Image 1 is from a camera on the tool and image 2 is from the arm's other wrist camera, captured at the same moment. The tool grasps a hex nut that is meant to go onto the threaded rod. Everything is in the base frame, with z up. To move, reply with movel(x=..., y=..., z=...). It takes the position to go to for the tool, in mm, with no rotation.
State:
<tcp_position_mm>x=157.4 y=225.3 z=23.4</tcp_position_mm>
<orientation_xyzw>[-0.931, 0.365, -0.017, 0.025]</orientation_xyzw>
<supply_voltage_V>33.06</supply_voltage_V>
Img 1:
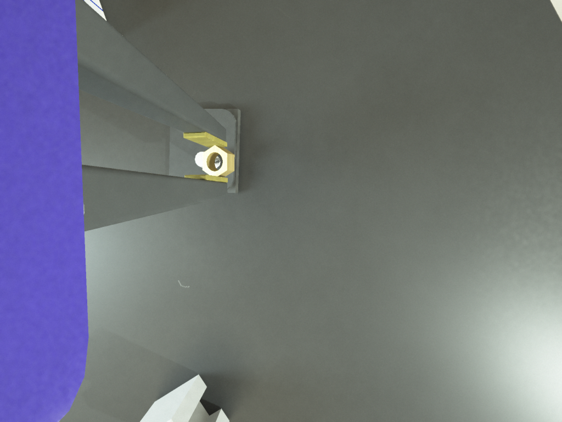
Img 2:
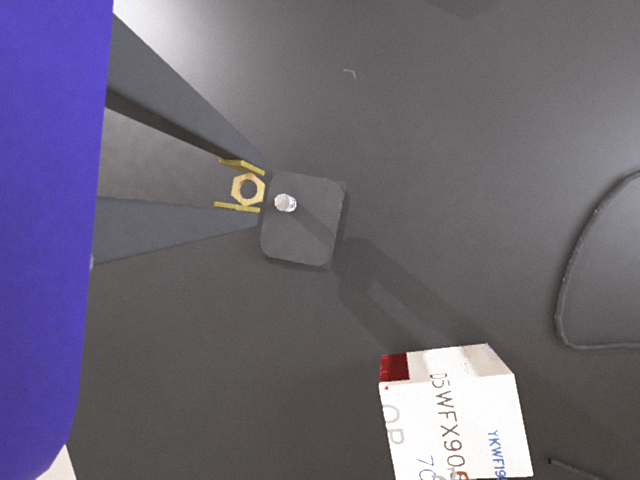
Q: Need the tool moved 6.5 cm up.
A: movel(x=157.4, y=225.3, z=88.4)
